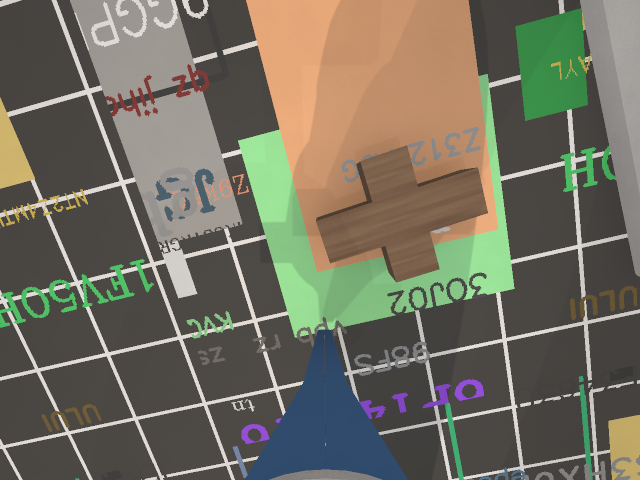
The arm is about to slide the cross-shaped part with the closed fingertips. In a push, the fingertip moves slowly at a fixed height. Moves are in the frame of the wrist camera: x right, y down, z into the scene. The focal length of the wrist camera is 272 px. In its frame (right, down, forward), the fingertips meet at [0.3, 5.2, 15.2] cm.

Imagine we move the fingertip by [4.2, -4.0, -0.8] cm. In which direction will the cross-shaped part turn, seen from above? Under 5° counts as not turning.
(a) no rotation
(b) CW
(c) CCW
c

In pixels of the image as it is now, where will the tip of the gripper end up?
[403, 262]
